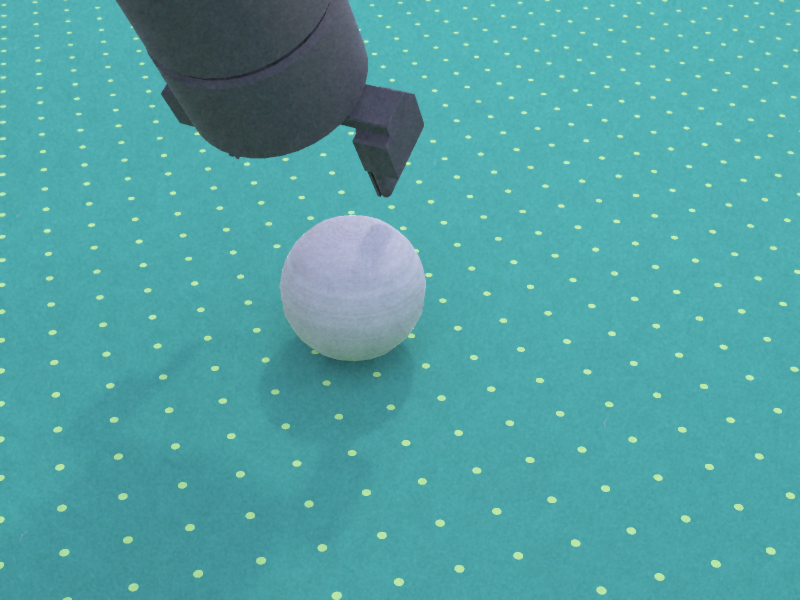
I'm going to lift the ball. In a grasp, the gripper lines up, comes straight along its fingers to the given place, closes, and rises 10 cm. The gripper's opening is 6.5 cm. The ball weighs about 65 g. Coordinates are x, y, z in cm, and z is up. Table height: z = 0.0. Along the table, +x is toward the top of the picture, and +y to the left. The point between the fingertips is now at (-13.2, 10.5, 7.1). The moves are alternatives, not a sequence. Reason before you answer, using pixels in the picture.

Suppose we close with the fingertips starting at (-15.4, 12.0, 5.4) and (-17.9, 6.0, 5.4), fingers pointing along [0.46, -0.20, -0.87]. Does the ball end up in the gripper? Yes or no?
Open fingertips: (276, 223) and (426, 260)
Their height above the table: 5.4 cm
Way in: clear.
The fingers overlap it by 0.7 cm from their tips.
They meet a corner or a slope.
That's too steep for friction to hold.
Answer: No

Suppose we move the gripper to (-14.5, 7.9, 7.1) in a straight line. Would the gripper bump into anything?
Path of the gripper's tip: (316, 159) to (379, 175)
Height above the table: 7.1 cm to 7.1 cm
Nothing is in the way.
Answer: No
